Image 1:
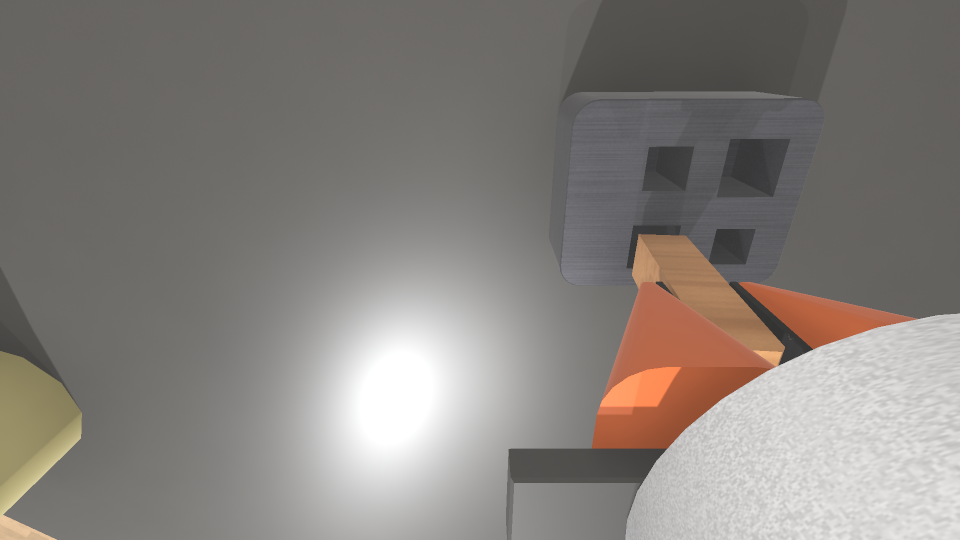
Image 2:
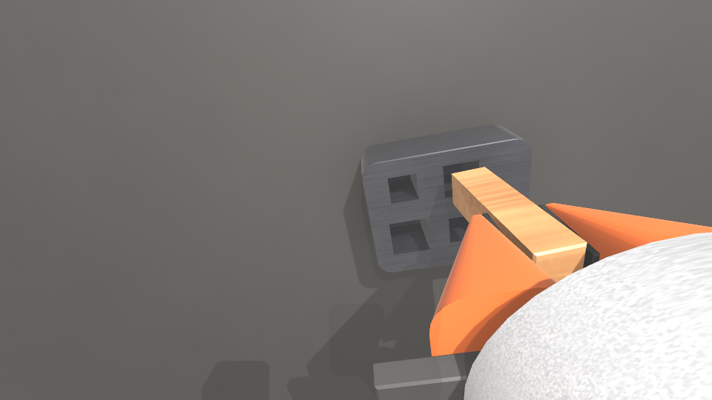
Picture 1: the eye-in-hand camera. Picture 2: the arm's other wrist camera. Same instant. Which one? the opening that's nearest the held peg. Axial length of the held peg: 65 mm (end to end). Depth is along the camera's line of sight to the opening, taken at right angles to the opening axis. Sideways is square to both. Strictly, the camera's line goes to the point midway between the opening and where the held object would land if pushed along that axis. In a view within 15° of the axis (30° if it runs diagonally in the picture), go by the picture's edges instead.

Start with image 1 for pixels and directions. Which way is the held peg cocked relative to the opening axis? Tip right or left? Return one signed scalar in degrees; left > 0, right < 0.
-4

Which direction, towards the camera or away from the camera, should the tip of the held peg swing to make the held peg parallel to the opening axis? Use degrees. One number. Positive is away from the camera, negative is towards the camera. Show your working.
Tip at (657, 255)
30 mm back along its center line: (685, 297)
If it were straight, that would be at (695, 297)
The difference has a component of 5.9 px towards the camera
At about 2.88 px/mm, that's 5.9 / 2.88 = 2.0 mm
Its rear end leans asin(2.0 / 30) = 4° that way, so its tip points away from the camera
Answer: -4

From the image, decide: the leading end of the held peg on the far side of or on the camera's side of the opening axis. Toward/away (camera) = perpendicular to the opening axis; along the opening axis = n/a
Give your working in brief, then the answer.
Image 1: tip at (657, 255), opening at (653, 247)
Image 2: tip at (467, 185), opening at (461, 179)
Let g be the gap along the axis, d the offset away from image 1's camera, and s the offset to the right in image 1
s ≈ -0.6 mm
In image 1 it looks 3.0 mm out along the axis: 0.52 g + 0.86 d = 3.0
In image 2 it looks 3.8 mm out along the axis: 0.48 g - 0.85 d + 0.22 s = 3.8
Solving: g = 6.9 mm, d = -0.7 mm
Answer: Camera's side

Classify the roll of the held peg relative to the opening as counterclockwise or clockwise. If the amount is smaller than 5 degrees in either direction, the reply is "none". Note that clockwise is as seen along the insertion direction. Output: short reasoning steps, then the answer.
Across its tip, its midline runs from (636, 254) to (678, 255)
Matched to the opening, that would run from (636, 254) to (678, 255)
So it's rolled about 0°
Answer: none
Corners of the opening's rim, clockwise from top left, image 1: (633, 225), (681, 225), (672, 268), (626, 268)
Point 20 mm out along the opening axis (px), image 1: (675, 271)
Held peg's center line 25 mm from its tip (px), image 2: (493, 208)
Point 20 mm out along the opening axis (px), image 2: (475, 197)
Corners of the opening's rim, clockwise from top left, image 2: (442, 166), (479, 160), (479, 192), (445, 197)
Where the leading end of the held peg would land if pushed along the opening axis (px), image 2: (463, 179)
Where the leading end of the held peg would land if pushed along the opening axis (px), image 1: (650, 247)
